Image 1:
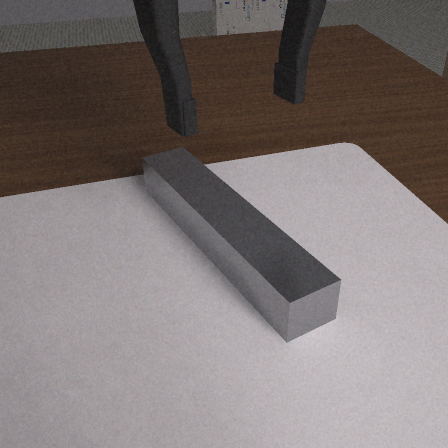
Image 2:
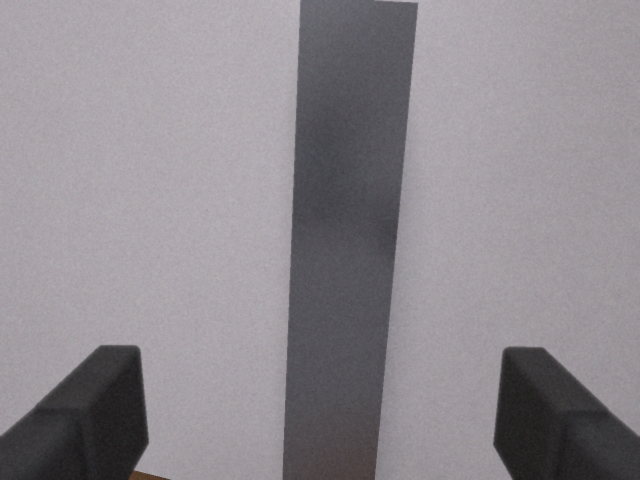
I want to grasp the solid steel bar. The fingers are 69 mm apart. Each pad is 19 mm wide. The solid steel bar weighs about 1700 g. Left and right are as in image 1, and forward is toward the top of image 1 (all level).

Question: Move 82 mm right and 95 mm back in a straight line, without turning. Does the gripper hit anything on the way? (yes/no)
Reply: no
